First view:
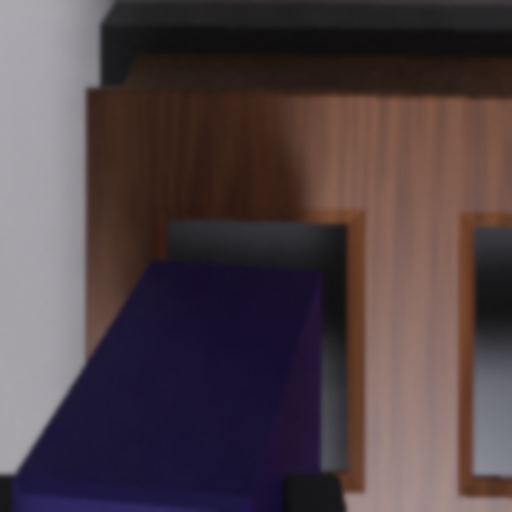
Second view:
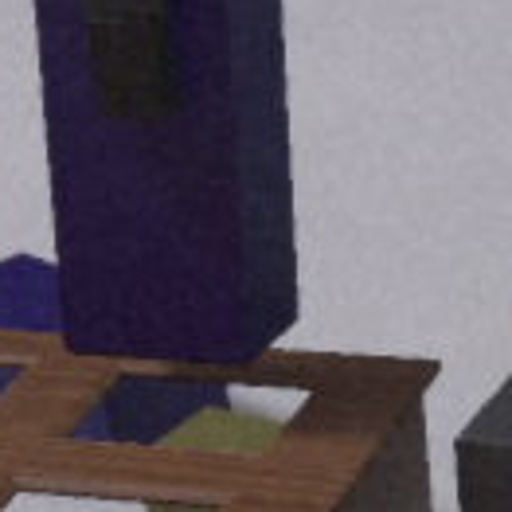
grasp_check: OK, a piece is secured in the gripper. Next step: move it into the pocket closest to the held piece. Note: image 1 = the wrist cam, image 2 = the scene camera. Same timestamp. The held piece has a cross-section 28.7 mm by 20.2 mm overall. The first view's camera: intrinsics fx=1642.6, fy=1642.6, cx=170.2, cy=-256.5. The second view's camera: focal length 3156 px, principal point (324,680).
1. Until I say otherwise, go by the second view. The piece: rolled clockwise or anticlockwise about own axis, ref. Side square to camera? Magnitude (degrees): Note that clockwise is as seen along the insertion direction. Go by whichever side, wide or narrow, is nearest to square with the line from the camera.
24° clockwise
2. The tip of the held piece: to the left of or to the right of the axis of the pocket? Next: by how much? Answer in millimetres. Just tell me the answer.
0.3 mm right
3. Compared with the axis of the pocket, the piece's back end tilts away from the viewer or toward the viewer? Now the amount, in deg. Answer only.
6° away
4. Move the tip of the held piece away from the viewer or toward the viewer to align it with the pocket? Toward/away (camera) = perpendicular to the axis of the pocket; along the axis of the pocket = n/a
Toward
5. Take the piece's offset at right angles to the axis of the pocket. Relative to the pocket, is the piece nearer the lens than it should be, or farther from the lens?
Farther
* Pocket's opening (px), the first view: (257,348)
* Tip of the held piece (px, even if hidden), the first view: (236,383)
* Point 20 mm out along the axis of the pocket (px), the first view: (253,414)
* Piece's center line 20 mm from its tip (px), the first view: (208,455)
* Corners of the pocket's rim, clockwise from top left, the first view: (166,221), (348,225), (348,477), (166,471)
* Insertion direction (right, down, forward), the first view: [0.07, 0.00, 1.00]
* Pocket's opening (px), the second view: (189,406)
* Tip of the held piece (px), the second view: (183,340)
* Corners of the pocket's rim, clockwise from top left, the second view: (121,366), (315,380), (261,449), (60,433)
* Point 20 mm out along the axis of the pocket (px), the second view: (173,280)
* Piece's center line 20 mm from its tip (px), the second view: (173,206)
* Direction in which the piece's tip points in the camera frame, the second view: [0.05, 0.91, 0.41]
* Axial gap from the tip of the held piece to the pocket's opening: 9.5 mm
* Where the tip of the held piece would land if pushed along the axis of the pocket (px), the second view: (190,399)
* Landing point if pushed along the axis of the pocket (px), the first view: (239,353)
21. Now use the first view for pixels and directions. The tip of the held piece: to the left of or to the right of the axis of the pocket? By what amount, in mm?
2.2 mm left
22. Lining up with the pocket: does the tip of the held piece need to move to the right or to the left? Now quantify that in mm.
2.2 mm right
